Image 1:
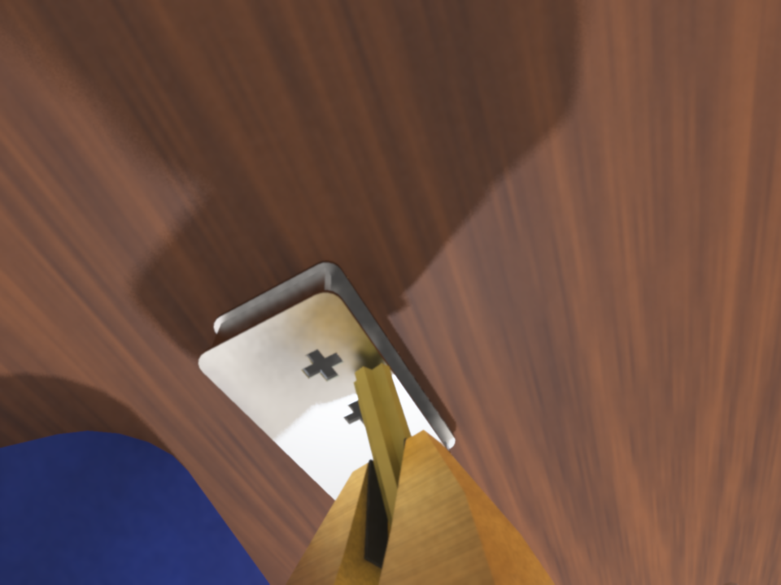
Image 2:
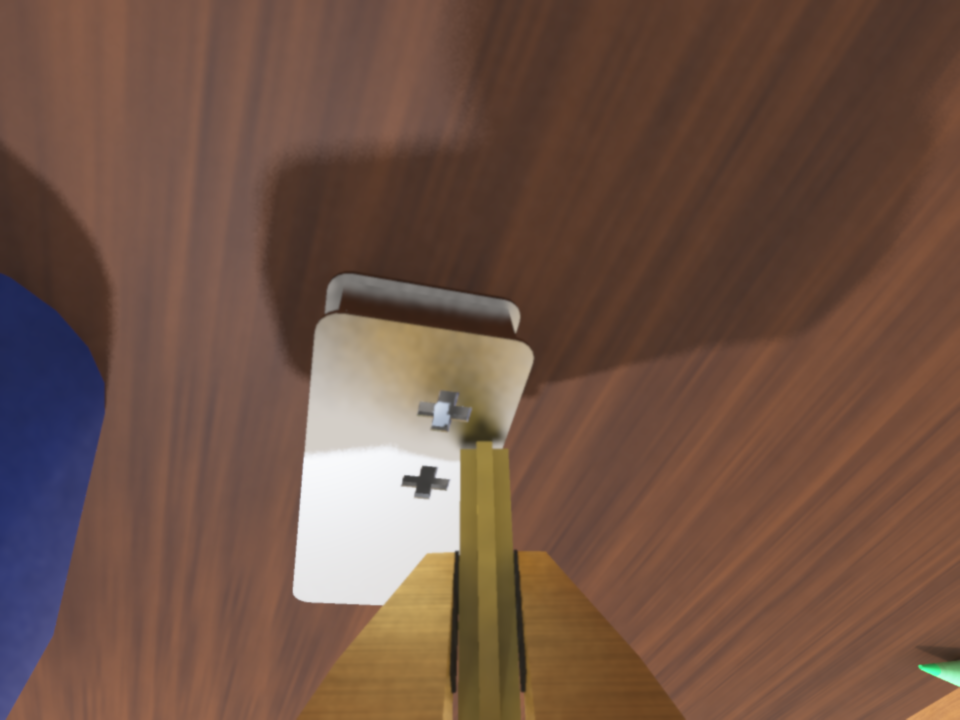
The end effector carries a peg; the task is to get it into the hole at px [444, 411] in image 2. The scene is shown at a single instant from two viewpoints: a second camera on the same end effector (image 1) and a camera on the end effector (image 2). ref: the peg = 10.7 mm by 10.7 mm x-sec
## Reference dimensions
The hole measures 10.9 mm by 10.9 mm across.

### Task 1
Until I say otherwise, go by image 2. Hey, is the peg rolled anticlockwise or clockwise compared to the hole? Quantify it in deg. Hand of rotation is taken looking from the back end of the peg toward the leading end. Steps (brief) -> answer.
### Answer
Across its leading end, its midline runs from [460, 451] to [507, 451]
Matched to the hole, that would run from [460, 449] to [506, 453]
So it's rolled about 15° anticlockwise
So: anticlockwise, 15°
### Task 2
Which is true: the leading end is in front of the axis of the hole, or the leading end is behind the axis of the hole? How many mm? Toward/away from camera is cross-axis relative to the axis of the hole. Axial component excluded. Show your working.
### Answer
Image 2: leading end at [484, 451], hole at [444, 411]
Image 1: leading end at [371, 373], hole at [322, 365]
Let g be the gap along the axis, d the offset away from image 2's camera, and s the offset to the right in image 2
s ≈ 7.8 mm
In image 2 it looks 9.5 mm out along the axis: 0.64 g + 0.76 d - 0.04 s = 9.5
In image 1 it looks 13.5 mm across the axis (right is positive): 0.78 d + 0.62 s = 13.5
Solving: g = 2.1 mm, d = 11.1 mm
So: behind, 11.1 mm
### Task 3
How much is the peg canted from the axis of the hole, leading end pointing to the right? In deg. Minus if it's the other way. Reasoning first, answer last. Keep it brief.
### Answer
Leading end at [484, 451]
30 mm back along its center line: [486, 594]
If it were straight, that would be at [501, 569]
The difference has a component of 16.5 px to the left
At about 5.37 px/mm, that's 16.5 / 5.37 = 3.1 mm
Its back end leans asin(3.1 / 30) = 6° that way, so its leading end points to the right
So: +6
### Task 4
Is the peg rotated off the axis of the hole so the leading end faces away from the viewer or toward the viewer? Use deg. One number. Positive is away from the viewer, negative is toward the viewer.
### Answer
-20
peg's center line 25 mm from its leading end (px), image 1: [396, 460]
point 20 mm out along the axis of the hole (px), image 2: [448, 481]
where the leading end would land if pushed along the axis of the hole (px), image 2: [483, 445]
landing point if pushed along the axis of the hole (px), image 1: [370, 369]
